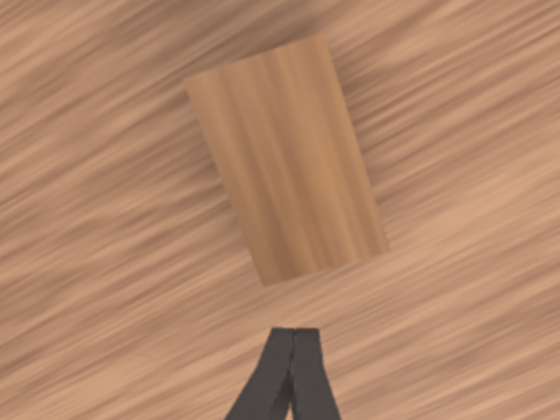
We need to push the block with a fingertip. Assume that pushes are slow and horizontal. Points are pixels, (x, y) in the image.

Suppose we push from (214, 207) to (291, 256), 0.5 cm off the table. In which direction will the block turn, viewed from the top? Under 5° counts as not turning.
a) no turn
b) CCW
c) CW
b
